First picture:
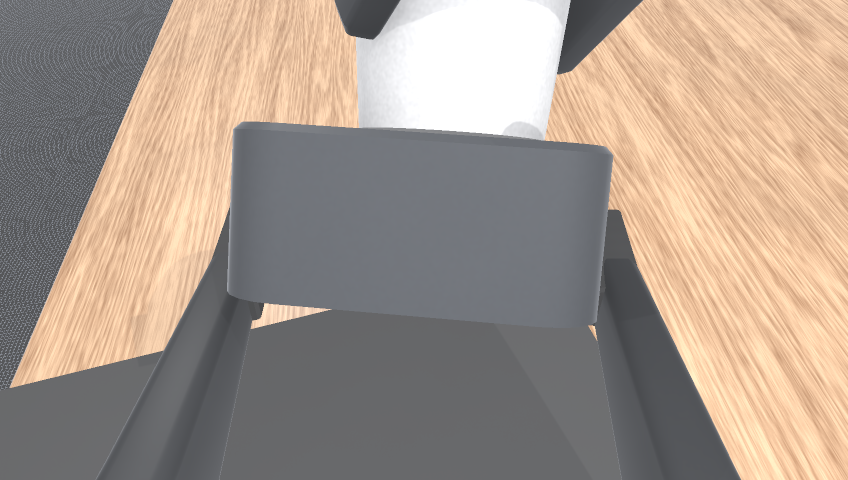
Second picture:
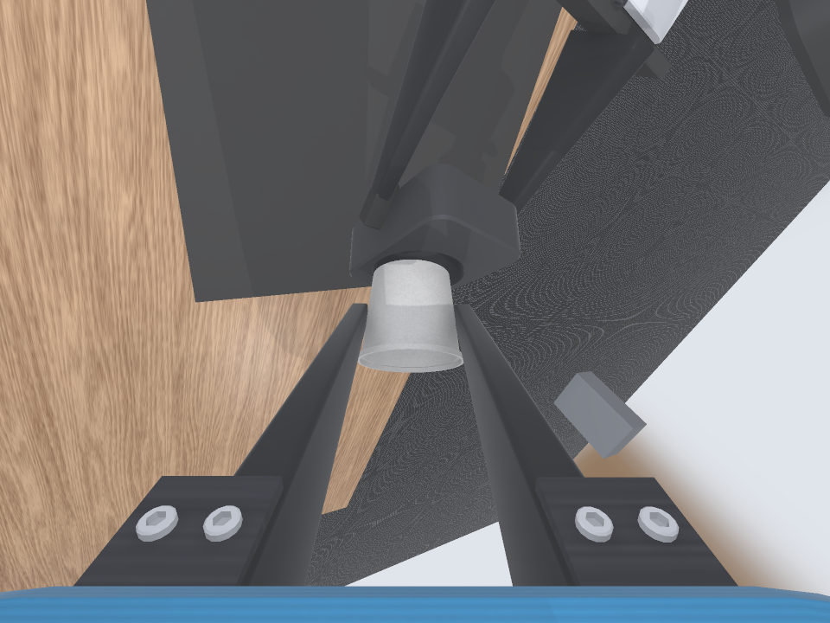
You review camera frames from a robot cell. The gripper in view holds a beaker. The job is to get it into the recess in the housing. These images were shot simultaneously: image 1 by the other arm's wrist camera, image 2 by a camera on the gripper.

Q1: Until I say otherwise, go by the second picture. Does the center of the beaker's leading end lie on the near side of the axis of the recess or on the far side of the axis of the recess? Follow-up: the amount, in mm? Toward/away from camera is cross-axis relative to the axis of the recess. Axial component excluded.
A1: 0.4 mm to the far side

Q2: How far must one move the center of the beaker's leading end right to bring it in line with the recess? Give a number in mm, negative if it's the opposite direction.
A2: 3.1

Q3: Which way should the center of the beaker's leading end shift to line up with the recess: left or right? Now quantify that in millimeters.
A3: 3.1 mm right
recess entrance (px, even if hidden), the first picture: [438, 143]
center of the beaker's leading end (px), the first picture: [451, 135]
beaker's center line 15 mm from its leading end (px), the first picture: [457, 48]
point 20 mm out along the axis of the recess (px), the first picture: [446, 25]
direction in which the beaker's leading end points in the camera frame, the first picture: [-0.07, 0.99, 0.11]
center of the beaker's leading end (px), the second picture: [411, 277]
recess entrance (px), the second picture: [418, 273]
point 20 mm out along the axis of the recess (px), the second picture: [418, 317]
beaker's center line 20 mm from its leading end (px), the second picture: [411, 321]
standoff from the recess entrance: 1.6 mm
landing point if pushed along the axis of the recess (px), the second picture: [411, 273]
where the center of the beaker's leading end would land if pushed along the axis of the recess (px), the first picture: [450, 144]
